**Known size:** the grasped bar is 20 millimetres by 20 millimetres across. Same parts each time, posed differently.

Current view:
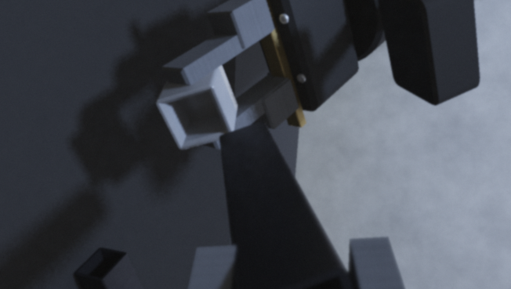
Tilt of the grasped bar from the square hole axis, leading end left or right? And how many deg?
Left, 5 degrees
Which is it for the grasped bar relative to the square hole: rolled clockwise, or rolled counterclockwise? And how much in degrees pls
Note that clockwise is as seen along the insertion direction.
Clockwise, 1 degree
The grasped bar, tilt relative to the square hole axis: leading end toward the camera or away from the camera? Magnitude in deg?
Away, 17 degrees
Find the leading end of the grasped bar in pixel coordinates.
(249, 149)

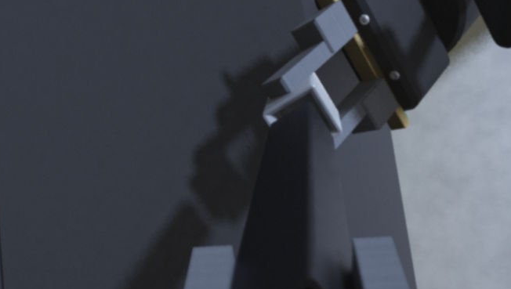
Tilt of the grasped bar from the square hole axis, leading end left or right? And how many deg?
0 degrees
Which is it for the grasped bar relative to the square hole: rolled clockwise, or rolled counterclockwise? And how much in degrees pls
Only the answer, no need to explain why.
0 degrees
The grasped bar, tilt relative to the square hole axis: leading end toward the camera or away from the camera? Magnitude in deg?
0 degrees
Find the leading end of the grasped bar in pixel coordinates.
(302, 132)

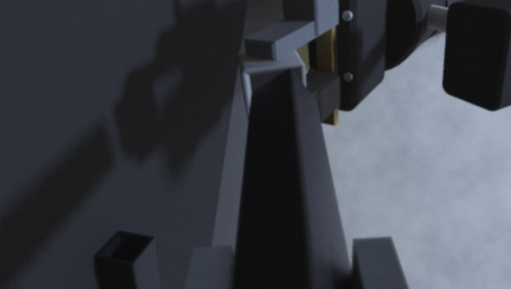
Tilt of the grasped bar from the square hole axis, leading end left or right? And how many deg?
Right, 8 degrees
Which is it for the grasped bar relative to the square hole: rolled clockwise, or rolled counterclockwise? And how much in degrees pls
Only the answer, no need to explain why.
Counterclockwise, 30 degrees
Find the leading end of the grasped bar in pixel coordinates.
(284, 99)

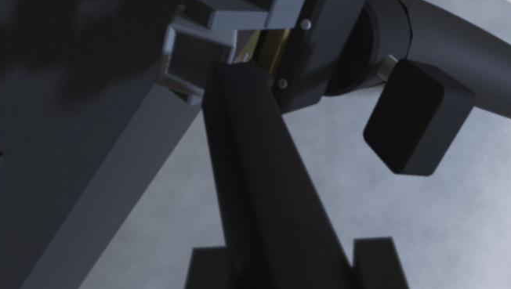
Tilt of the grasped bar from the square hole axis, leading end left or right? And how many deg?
Left, 11 degrees
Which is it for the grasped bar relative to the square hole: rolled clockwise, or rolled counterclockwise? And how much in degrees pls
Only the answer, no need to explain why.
Counterclockwise, 2 degrees
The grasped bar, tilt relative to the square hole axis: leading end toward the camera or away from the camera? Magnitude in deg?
Toward, 1 degree
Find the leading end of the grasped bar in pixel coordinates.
(231, 88)

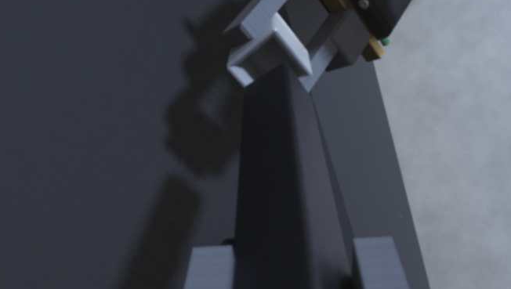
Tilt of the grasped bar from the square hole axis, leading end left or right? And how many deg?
Left, 2 degrees
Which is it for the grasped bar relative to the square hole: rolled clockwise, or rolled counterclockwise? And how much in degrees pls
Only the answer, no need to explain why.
Clockwise, 5 degrees
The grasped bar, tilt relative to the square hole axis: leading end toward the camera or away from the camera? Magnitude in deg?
Toward, 2 degrees
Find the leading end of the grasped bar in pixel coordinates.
(278, 93)

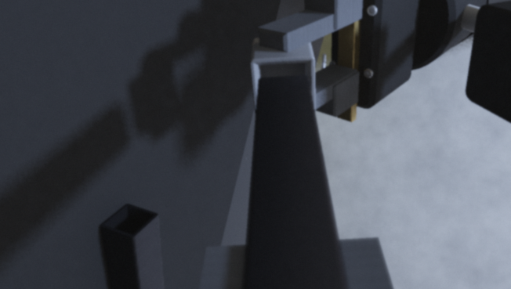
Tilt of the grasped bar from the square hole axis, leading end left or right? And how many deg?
0 degrees
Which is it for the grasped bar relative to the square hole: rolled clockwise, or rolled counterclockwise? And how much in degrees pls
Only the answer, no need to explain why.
0 degrees
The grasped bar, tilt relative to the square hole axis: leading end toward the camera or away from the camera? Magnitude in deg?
0 degrees
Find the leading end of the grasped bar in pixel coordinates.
(284, 99)

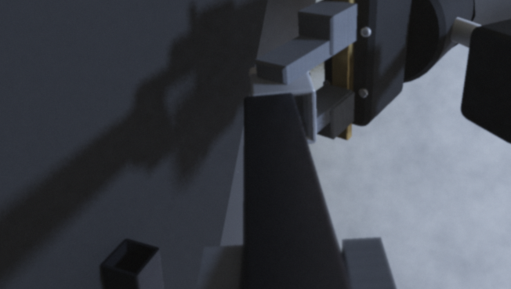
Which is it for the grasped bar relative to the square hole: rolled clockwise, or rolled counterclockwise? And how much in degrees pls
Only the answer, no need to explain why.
Clockwise, 1 degree
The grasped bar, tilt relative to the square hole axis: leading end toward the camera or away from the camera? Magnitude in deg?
Away, 6 degrees
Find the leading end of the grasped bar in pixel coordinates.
(270, 117)

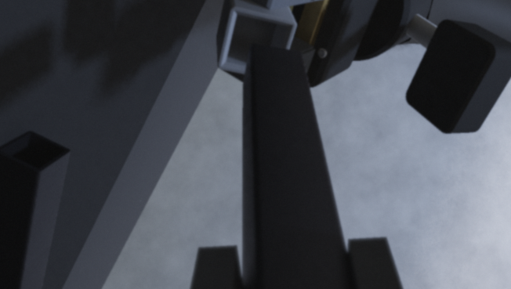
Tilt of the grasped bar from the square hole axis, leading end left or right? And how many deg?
Right, 5 degrees
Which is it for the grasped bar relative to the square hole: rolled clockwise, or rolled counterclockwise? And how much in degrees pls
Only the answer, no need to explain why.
Counterclockwise, 5 degrees
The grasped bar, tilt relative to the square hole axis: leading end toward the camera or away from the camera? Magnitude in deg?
Toward, 2 degrees
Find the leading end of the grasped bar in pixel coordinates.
(271, 70)
